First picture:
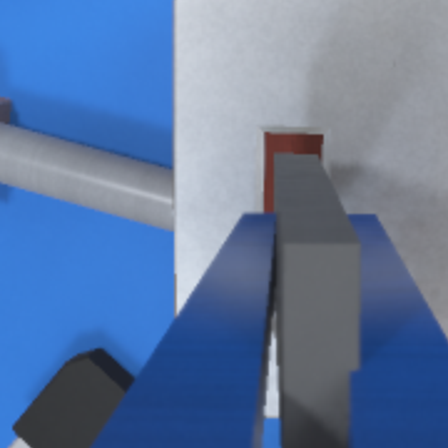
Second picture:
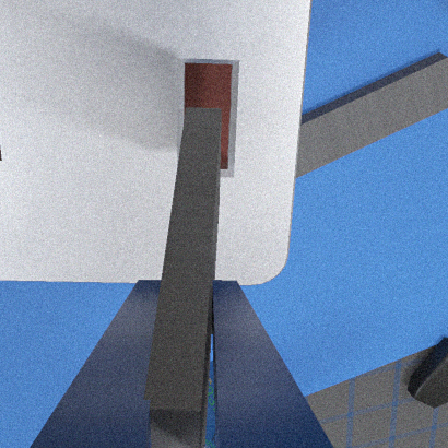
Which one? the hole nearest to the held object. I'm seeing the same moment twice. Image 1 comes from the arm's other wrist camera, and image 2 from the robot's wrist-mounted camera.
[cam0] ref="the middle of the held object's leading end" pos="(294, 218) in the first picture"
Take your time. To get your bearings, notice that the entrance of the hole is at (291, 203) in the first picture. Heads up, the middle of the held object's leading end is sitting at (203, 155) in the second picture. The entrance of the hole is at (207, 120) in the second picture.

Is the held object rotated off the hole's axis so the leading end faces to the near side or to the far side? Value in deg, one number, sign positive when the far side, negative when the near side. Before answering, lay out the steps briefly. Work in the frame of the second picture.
If it were straight, the held object would be seen about 24° from end-on
It's seen about 28° from end-on
Its back end leans 28 - 24 = 4° to the far side, so its leading end points to the near side
=> -4
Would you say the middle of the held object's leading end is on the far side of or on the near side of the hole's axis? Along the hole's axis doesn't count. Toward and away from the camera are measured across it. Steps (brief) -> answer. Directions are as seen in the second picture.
Leading end at (203, 155), hole at (207, 120)
Gap along the axis ≈ 14.2 mm
Pushed straight in, it lands at (203, 124)
Its miss has a component of 4.2 px to the far side
Scale that way ≈ 5.15 px/mm
Offset = 4.2 / 5.15 = 0.8 mm
=> Far side
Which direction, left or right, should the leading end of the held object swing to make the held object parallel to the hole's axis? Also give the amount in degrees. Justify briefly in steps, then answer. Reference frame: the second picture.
Leading end at (203, 155)
50 mm back along its center line: (185, 342)
If it were straight, that would be at (205, 320)
The difference has a component of 20.5 px left
At about 8.05 px/mm, that's 20.5 / 8.05 = 2.5 mm
Its back end leans asin(2.5 / 50) = 3° that way, so its leading end points right
=> 3 degrees left
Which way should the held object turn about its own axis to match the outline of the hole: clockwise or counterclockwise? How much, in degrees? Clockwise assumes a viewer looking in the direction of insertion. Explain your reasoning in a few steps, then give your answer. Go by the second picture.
Across its leading end, its midline runs from (186, 155) to (220, 156)
Matched to the hole, that would run from (186, 154) to (220, 156)
So it's rolled about 1° counterclockwise
=> 1 degree clockwise
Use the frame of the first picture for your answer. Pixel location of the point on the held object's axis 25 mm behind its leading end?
(300, 250)
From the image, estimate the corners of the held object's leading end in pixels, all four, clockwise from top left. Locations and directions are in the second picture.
(186, 107), (221, 108), (219, 201), (186, 200)
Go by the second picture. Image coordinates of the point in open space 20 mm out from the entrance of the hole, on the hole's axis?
(208, 165)
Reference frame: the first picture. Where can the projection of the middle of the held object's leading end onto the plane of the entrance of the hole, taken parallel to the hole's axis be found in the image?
(296, 197)
